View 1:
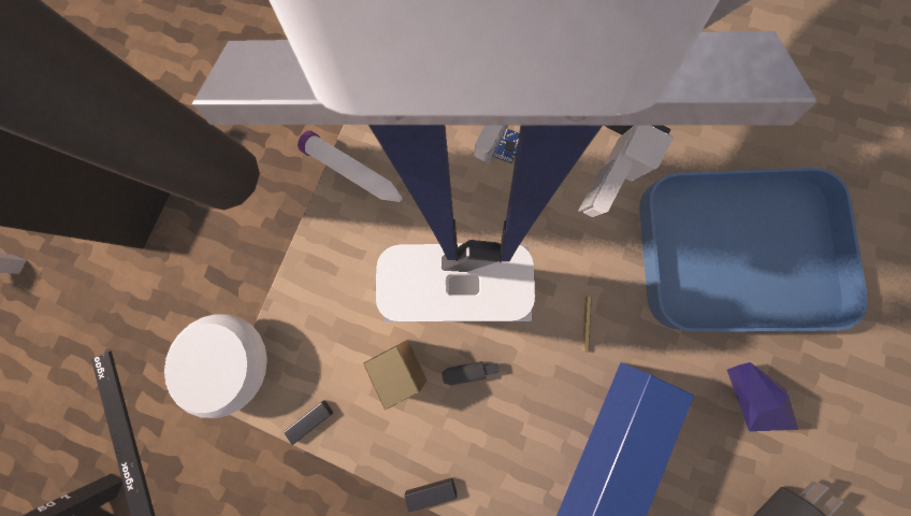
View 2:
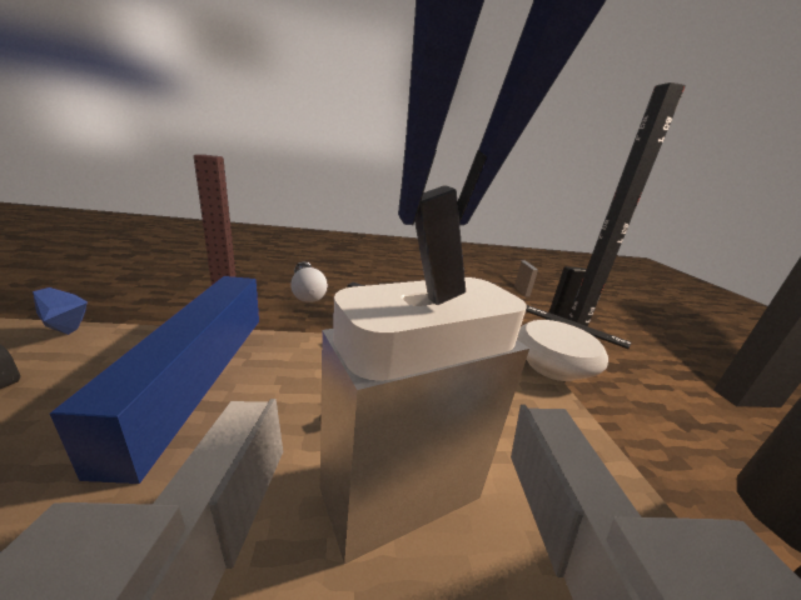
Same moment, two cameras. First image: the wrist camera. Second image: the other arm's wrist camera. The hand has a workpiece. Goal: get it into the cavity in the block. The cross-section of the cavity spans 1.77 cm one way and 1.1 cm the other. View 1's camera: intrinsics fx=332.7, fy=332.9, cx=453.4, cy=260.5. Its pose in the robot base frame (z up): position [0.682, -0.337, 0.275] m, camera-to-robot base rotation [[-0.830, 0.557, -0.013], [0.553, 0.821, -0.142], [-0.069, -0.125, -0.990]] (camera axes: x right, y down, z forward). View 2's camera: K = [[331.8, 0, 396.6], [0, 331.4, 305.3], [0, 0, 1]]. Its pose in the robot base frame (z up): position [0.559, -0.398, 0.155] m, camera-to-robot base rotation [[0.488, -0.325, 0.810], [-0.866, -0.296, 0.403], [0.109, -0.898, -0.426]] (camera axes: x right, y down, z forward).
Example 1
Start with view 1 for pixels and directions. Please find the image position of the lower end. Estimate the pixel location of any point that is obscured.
(454, 263)

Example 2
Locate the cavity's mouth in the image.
(463, 284)

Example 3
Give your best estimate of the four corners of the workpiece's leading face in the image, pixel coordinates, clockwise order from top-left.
(442, 256), (467, 258), (466, 271), (442, 269)

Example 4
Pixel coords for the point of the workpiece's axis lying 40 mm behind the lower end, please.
(482, 251)

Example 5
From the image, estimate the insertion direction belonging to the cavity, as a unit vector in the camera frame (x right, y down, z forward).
[0.07, 0.12, 0.99]

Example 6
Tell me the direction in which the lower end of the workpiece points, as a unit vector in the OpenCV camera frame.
[-0.28, 0.13, 0.95]

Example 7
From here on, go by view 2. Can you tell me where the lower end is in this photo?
(447, 295)

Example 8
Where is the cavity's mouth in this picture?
(423, 298)

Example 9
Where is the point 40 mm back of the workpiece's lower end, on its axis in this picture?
(434, 200)

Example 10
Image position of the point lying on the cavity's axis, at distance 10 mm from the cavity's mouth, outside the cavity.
(426, 277)

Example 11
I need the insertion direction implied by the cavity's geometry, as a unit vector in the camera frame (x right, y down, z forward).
[-0.11, 0.90, 0.43]

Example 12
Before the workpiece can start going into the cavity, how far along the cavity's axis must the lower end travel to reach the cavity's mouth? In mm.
5.7 mm

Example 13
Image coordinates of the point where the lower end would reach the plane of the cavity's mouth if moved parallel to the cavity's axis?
(444, 308)

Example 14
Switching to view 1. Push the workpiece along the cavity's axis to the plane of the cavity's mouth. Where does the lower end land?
(455, 265)

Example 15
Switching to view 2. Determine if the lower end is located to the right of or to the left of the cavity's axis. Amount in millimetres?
Right, 9.6 mm

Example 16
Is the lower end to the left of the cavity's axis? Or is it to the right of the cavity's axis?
Right

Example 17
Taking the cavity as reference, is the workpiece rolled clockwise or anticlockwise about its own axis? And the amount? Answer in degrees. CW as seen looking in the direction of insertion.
Clockwise, 3 degrees

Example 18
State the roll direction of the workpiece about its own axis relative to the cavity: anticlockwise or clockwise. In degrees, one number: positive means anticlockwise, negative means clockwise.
-3

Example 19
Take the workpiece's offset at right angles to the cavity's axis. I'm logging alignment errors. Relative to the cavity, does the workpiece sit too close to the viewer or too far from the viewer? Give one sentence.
It sits too close to the viewer.

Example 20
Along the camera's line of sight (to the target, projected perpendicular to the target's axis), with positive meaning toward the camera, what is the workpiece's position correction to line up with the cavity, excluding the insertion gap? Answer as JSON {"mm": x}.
{"mm": -6.0}

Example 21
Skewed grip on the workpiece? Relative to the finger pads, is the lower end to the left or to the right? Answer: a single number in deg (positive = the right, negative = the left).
20

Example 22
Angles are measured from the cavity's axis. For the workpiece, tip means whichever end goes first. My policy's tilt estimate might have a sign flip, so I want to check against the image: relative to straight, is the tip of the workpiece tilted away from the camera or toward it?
The tip is tilted away from the camera.

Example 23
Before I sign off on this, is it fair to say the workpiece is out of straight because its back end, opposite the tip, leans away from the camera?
No

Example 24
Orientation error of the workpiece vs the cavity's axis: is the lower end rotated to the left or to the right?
Right

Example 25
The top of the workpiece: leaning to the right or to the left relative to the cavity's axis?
Left
